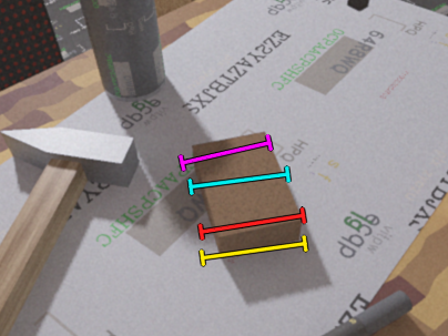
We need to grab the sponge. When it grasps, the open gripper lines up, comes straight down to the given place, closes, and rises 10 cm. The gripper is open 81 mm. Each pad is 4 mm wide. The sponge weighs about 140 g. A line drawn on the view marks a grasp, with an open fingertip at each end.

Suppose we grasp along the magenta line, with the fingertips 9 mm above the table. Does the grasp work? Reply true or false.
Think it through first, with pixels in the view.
Open fingertips: (182, 162) and (269, 142)
Way in: clear.
The fingers overlap it by 19 mm from their tips.
They only catch its edge, so the first finger pushes it aside.
Answer: false
